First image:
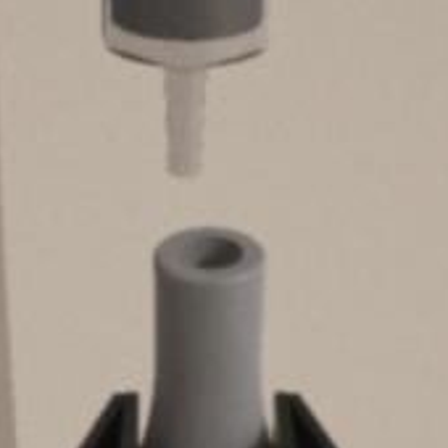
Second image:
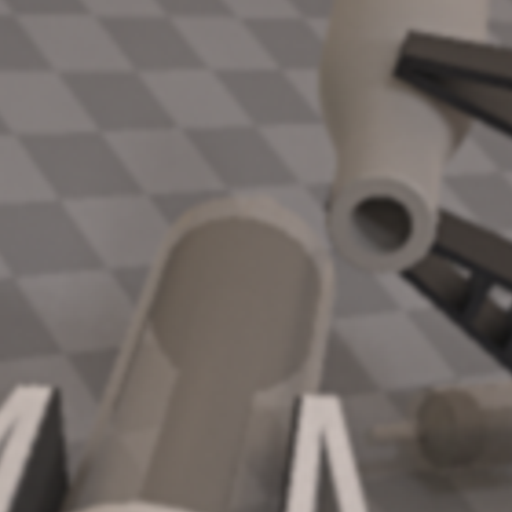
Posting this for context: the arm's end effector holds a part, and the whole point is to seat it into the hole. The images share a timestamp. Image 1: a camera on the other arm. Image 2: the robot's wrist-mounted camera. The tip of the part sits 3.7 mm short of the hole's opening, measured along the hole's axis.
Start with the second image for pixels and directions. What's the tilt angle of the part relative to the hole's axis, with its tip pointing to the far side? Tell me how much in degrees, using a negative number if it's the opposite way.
0

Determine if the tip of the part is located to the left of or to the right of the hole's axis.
left

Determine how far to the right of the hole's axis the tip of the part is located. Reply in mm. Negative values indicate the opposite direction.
-13.3
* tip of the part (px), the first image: (184, 170)
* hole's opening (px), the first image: (210, 252)
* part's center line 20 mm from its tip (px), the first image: (186, 10)
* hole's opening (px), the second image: (380, 225)
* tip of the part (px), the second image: (263, 212)
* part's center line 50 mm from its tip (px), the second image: (197, 453)
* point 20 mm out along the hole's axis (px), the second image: (368, 309)
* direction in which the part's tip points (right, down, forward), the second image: [0.09, -0.58, 0.81]
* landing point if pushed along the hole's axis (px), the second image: (267, 198)
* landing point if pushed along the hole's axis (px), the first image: (184, 198)
